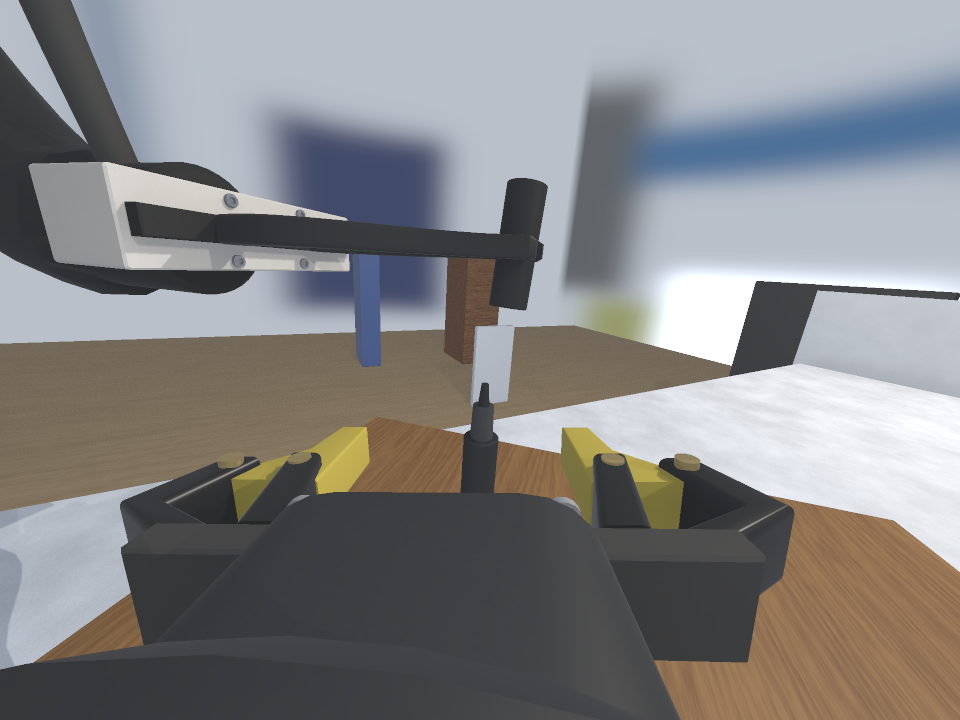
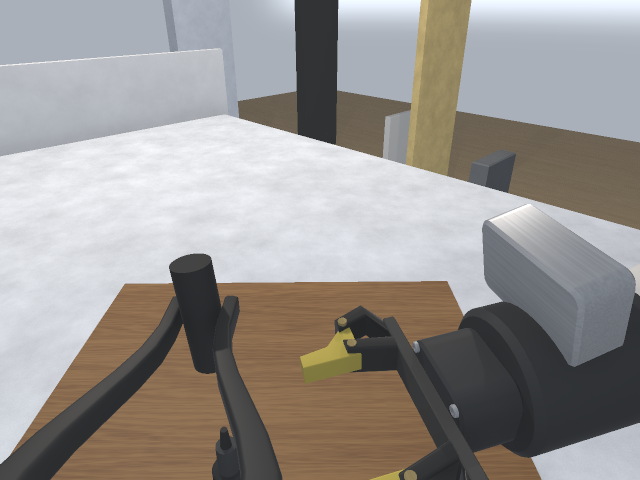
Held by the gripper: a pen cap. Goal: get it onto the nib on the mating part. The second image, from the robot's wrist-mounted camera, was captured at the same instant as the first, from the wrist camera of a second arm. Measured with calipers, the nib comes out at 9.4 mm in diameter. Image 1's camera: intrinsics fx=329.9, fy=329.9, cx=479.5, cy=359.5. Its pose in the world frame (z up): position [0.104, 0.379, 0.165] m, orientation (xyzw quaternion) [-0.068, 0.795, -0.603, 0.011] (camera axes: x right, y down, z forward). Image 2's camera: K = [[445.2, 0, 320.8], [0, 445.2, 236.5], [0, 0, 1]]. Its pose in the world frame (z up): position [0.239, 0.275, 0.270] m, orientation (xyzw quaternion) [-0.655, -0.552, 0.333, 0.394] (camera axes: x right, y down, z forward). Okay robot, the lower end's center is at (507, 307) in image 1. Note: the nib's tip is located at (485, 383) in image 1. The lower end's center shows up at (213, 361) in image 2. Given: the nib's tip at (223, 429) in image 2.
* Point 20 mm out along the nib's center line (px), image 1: (488, 333)
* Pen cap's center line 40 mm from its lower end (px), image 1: (526, 191)
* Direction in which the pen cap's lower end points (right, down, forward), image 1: [-0.14, 0.97, 0.21]
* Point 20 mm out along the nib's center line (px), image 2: (218, 393)
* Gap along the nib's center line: 30.2 mm
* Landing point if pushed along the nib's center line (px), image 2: (221, 417)
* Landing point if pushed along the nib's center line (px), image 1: (500, 384)
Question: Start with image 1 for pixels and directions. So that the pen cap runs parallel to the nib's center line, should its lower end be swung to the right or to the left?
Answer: Right
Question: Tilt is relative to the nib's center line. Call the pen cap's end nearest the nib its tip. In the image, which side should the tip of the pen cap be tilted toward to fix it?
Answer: Right
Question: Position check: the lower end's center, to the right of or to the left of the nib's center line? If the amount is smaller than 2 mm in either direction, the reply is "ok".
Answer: Right
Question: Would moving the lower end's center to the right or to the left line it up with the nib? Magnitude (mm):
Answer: Left, 6.2 mm
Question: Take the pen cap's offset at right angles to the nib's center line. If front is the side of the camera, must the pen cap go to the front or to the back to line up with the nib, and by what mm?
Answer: To the front, 0.6 mm.
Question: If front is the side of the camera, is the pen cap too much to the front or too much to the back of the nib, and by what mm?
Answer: Too much to the back, 0.6 mm.
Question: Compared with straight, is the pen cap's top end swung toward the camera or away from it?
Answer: The top end is swung away from the camera.
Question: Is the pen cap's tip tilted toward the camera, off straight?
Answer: Yes.
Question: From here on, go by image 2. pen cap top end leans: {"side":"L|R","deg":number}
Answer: {"side":"L","deg":3}
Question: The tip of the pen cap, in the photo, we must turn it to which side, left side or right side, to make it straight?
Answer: left
